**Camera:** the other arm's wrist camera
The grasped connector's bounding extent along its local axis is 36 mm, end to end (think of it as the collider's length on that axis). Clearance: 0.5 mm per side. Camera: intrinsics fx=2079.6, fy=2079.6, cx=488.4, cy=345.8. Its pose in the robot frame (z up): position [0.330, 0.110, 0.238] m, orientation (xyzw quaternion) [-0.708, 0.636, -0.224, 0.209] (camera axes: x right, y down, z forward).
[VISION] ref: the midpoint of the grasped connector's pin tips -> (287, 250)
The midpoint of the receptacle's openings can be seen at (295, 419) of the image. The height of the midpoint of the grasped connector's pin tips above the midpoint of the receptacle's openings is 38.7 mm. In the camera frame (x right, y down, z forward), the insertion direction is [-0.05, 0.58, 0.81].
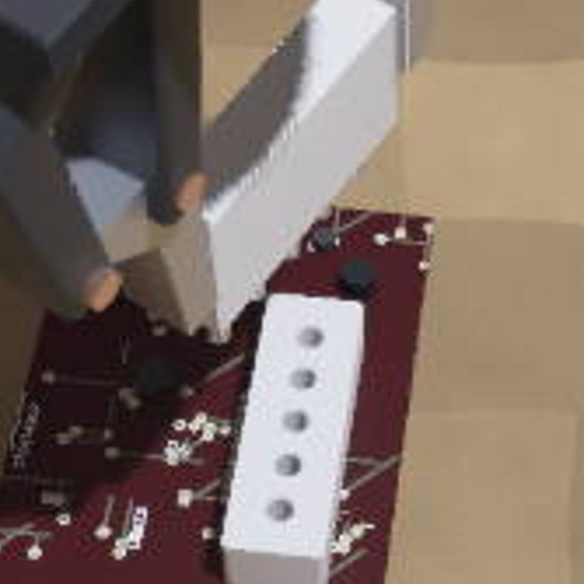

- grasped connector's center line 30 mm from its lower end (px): (276, 128)
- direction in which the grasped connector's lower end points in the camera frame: [-0.04, 0.47, 0.88]
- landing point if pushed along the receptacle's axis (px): (294, 404)
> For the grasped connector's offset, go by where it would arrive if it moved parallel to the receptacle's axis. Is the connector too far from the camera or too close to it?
Too far from the camera, by 2.8 mm.
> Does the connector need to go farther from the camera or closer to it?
Closer to the camera, by 2.8 mm.
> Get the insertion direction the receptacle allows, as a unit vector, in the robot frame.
[0.00, 0.00, -1.00]
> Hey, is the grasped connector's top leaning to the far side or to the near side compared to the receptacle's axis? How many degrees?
near side, 7°
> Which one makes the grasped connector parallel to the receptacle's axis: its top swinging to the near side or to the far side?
far side
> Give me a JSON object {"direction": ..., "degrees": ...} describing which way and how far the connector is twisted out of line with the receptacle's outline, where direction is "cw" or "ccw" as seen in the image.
{"direction": "cw", "degrees": 27}
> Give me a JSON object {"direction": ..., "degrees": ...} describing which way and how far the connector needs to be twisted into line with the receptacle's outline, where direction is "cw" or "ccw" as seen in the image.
{"direction": "ccw", "degrees": 27}
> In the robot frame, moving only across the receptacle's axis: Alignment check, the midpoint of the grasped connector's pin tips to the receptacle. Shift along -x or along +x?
-x
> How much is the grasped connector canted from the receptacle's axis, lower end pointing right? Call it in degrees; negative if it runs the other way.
1
